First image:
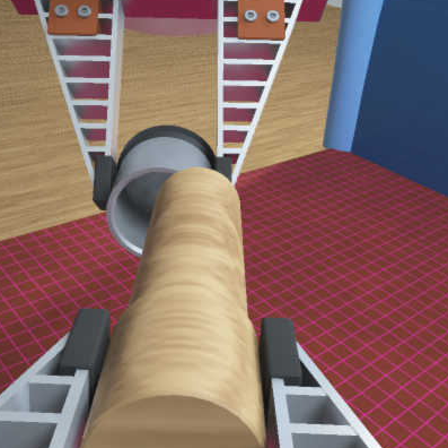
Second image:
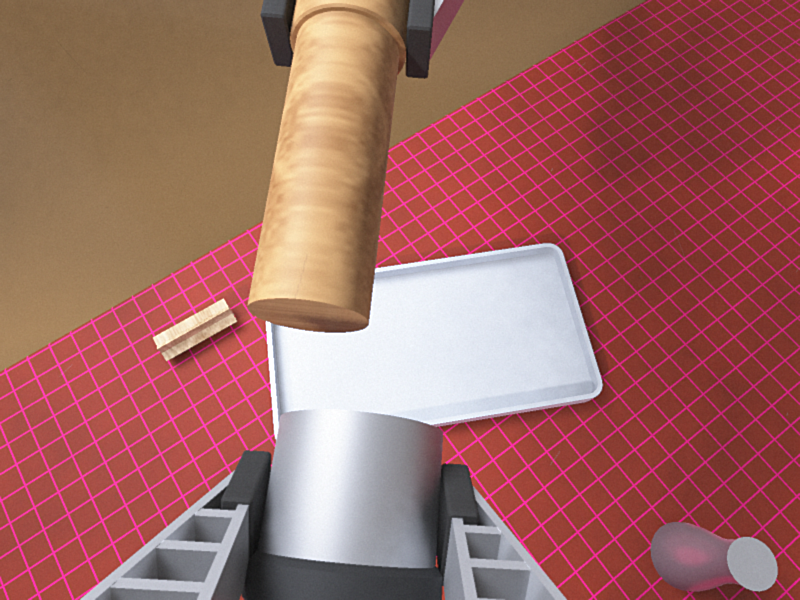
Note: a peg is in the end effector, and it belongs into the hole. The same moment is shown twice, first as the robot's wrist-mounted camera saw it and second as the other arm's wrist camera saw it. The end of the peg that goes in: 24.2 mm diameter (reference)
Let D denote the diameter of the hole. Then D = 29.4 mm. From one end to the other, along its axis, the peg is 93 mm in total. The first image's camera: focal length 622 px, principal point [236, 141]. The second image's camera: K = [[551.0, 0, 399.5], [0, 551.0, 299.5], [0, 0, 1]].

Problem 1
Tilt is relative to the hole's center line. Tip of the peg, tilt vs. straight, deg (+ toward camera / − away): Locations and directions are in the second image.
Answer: -5°
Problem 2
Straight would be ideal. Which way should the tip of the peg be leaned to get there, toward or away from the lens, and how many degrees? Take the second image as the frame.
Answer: Toward the lens, 5°
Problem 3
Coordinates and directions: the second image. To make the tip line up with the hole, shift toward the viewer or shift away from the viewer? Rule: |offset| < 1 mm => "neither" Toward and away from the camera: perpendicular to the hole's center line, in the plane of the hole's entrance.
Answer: away
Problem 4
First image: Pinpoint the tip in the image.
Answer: [197, 207]
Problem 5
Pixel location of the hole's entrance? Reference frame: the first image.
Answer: [159, 215]
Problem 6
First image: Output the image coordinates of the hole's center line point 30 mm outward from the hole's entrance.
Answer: [149, 269]
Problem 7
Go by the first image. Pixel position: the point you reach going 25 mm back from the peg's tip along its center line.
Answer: [194, 248]
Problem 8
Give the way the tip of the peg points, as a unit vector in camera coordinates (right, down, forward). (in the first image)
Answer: [-0.02, -0.30, 0.95]
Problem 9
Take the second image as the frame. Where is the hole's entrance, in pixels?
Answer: [362, 427]
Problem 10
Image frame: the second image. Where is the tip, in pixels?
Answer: [309, 317]
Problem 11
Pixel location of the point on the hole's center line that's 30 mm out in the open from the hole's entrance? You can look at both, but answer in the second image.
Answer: [377, 296]
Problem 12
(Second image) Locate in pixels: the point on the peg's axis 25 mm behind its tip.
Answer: [325, 205]
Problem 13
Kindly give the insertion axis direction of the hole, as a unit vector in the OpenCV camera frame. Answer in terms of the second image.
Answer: [-0.09, 0.92, -0.38]
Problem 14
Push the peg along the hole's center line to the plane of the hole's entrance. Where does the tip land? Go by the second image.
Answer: [294, 408]
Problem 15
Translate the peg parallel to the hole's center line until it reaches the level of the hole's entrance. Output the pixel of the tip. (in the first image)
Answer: [200, 179]
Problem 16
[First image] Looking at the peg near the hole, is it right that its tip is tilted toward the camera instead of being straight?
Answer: No
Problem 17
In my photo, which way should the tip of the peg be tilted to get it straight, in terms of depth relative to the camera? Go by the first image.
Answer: Toward the camera
